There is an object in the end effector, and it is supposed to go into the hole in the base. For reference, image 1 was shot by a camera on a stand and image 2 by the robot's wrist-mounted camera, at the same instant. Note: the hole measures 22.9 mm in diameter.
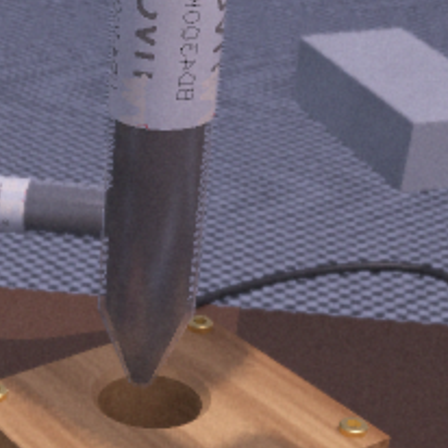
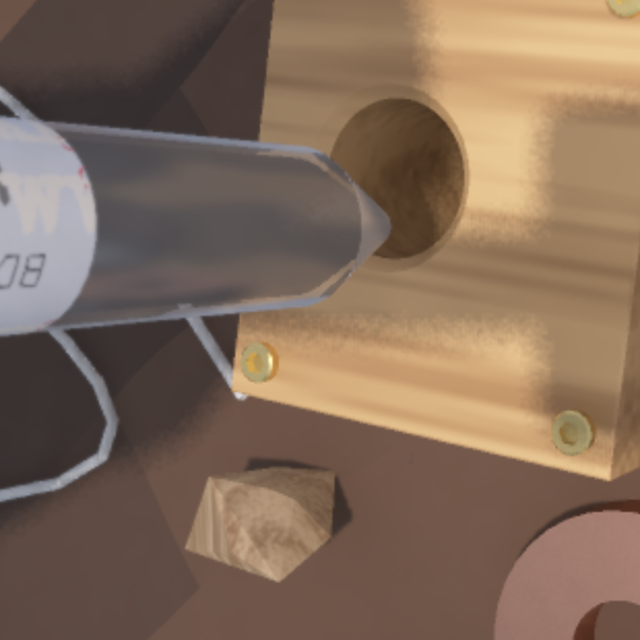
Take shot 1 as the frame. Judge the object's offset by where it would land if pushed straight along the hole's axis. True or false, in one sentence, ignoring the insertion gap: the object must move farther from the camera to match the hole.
True, it must move farther from the camera.
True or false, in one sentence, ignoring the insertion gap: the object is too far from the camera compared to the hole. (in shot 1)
False, it is not too far from the camera.
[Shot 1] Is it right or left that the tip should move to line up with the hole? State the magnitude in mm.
right, 2.4 mm
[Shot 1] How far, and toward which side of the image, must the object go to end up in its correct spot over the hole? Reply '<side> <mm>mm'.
right 2.4mm
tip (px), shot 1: (140, 381)
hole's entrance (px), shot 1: (150, 394)
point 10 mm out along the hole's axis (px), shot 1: (153, 355)
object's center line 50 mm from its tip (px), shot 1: (157, 157)
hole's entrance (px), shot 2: (386, 177)
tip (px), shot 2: (375, 226)
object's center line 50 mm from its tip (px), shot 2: (92, 226)
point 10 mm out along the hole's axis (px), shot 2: (345, 175)
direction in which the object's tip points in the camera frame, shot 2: [0.41, 0.00, 0.91]
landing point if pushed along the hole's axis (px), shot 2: (405, 226)
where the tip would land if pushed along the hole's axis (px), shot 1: (137, 411)
